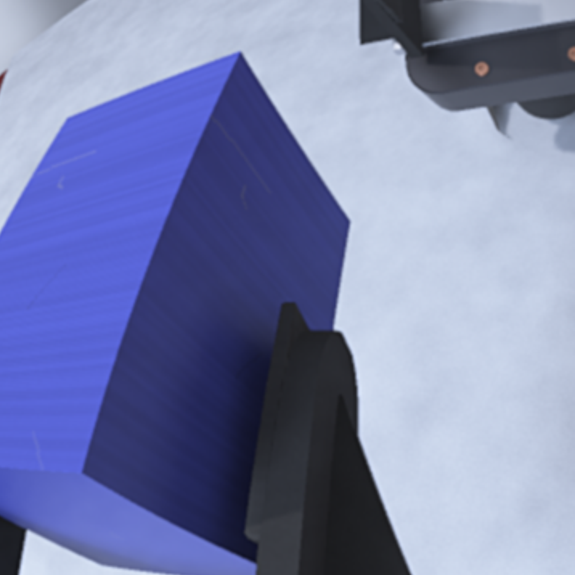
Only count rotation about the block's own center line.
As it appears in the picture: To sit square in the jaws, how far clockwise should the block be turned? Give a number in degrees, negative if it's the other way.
15

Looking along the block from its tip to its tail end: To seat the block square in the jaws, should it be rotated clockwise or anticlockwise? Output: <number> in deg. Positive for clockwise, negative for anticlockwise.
-15

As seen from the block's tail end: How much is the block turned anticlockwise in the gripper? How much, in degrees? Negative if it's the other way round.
15
